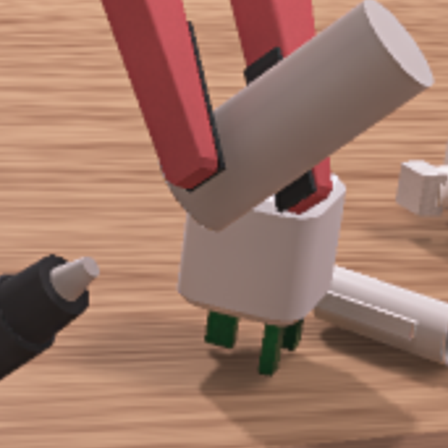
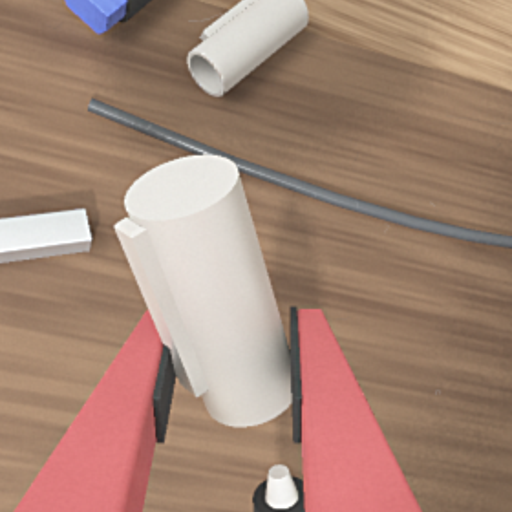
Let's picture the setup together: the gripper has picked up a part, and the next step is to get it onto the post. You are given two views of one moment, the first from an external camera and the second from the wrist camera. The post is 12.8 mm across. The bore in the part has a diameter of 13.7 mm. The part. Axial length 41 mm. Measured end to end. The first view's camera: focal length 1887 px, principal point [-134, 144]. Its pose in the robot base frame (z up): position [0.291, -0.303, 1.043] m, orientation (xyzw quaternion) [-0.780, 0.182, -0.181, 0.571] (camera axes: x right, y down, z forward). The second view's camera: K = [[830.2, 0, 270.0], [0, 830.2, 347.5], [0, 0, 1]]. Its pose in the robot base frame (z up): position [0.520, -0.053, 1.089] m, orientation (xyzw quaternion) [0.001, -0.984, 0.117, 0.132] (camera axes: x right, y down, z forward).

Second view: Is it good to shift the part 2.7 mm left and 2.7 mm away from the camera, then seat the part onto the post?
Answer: No. That move goes the wrong way. Tilt the part's back end 8 degrees right and 5 degrees away from the camera, pivoting on its leading end. Shift the part 2.7 mm right and 2.7 mm away from the camera. Then guide it straight on.
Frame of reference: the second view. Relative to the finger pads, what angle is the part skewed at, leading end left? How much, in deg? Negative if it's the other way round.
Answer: -13
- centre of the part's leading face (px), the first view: [191, 189]
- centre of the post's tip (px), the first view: [91, 266]
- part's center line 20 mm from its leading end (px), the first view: [288, 120]
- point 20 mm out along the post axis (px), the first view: [176, 207]
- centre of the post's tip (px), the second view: [278, 471]
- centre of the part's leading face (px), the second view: [251, 392]
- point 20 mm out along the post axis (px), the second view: [267, 389]
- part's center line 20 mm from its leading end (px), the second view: [221, 302]
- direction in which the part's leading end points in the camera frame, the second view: [0.22, 0.73, 0.65]
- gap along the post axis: 22.1 mm
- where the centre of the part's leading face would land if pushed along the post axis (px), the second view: [265, 483]
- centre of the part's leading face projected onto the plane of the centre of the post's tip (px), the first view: [97, 254]
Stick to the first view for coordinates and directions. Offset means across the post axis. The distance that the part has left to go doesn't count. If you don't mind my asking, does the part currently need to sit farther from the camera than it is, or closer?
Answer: closer
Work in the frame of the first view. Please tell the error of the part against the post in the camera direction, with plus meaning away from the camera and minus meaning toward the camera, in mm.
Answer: +3.6 mm
